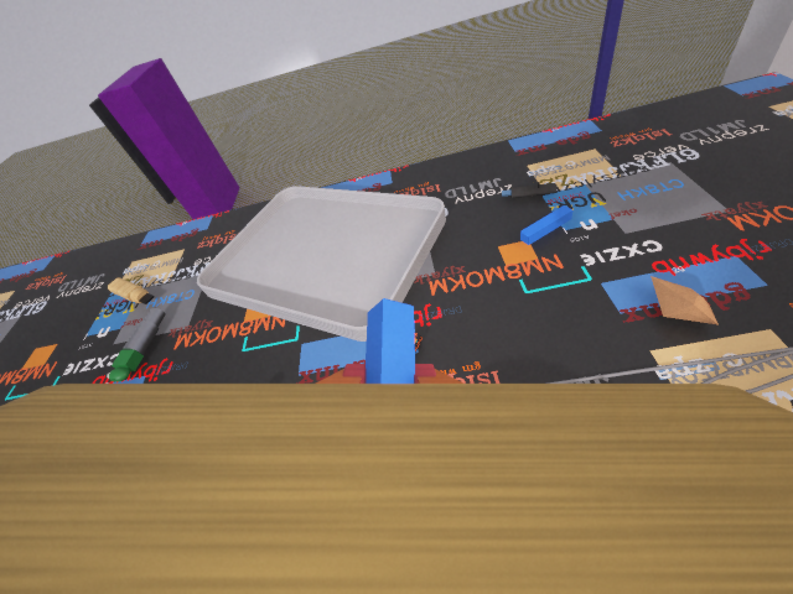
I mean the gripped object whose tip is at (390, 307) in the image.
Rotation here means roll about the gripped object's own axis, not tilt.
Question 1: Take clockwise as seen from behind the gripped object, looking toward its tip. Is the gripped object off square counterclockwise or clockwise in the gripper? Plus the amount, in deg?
clockwise, 28 degrees

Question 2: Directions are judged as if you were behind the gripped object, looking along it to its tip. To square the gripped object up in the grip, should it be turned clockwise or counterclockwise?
counterclockwise
